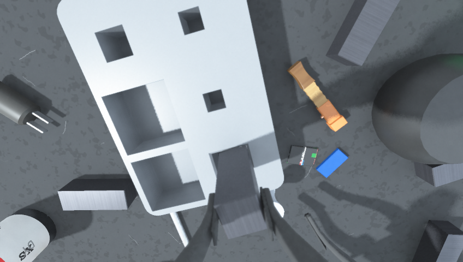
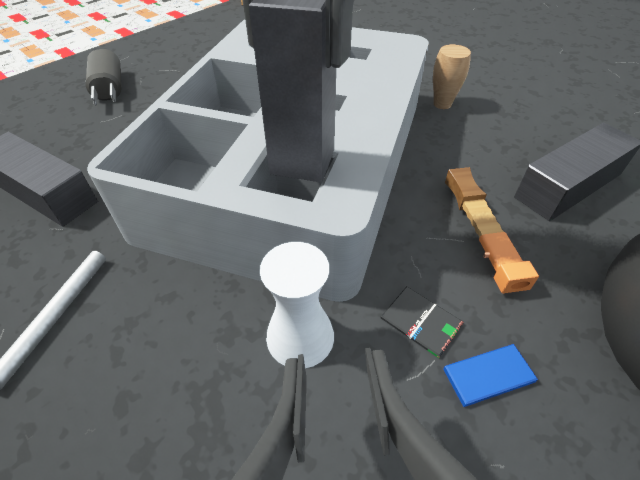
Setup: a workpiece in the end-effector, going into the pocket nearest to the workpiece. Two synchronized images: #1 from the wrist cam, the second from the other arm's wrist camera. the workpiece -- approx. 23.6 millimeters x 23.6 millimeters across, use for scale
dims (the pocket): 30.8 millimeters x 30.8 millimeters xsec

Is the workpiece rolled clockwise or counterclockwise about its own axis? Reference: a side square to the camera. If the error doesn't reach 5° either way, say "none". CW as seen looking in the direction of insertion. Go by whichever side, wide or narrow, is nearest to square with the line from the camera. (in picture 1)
Counterclockwise
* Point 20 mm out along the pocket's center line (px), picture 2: x=288, y=130
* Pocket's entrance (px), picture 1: x=233, y=166
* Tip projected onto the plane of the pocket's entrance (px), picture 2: x=303, y=164
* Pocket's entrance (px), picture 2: x=290, y=168
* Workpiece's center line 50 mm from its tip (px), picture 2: x=298, y=52
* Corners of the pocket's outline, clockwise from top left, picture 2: x=272, y=142, x=333, y=154, x=312, y=198, x=245, y=183

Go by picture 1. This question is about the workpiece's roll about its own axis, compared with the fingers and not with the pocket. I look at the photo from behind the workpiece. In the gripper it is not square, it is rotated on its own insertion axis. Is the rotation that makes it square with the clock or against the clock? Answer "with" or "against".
with

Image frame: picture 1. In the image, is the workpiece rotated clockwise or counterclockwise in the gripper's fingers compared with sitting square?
counterclockwise
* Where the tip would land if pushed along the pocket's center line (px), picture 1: x=236, y=160
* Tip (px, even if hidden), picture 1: x=236, y=161

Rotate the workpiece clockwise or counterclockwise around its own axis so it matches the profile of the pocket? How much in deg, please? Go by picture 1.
Clockwise, 4°

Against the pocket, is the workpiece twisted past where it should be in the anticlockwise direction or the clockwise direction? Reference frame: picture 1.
anticlockwise
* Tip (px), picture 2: x=302, y=162

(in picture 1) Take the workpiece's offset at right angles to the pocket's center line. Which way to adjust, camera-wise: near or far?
Far.
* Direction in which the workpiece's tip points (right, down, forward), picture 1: [0.00, -0.30, 0.95]
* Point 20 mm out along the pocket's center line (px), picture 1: x=233, y=178

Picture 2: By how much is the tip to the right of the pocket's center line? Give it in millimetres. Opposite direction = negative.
5.6

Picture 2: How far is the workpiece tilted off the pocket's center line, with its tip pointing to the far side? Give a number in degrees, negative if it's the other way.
0

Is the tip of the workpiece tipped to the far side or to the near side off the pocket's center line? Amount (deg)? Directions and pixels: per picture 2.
0°
